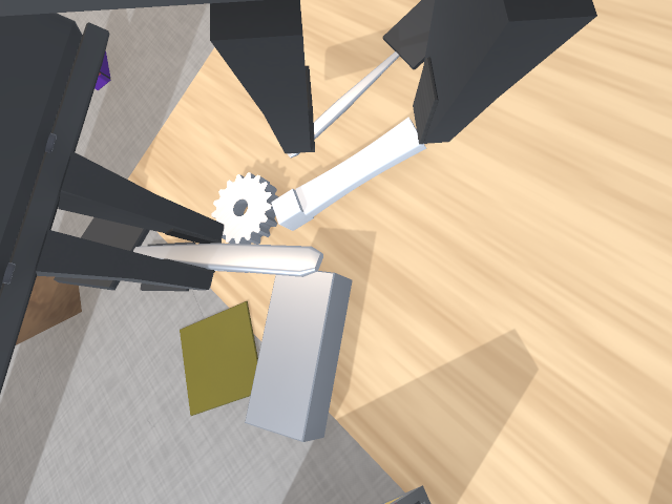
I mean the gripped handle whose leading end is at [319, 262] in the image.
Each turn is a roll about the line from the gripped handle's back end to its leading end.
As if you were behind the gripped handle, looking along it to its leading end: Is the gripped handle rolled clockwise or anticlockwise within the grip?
Anticlockwise
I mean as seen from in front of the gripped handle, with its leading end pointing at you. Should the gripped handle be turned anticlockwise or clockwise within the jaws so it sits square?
Anticlockwise
